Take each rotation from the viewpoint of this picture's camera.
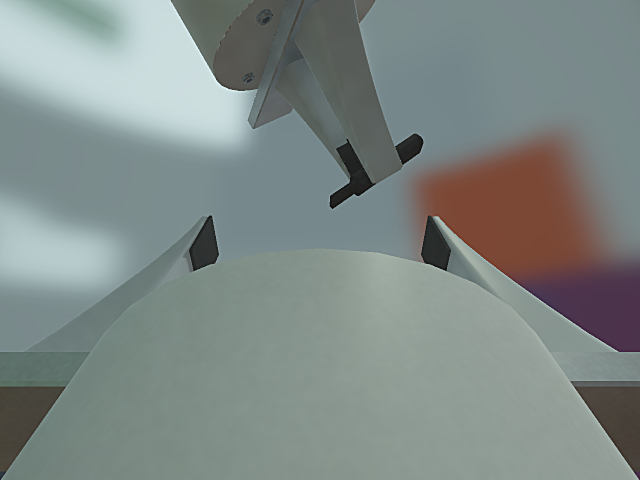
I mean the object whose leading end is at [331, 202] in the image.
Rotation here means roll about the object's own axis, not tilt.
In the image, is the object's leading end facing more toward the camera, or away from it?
Toward
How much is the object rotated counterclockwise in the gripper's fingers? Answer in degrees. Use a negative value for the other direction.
+31
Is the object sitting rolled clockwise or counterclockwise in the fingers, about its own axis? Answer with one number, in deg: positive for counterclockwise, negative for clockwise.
+31
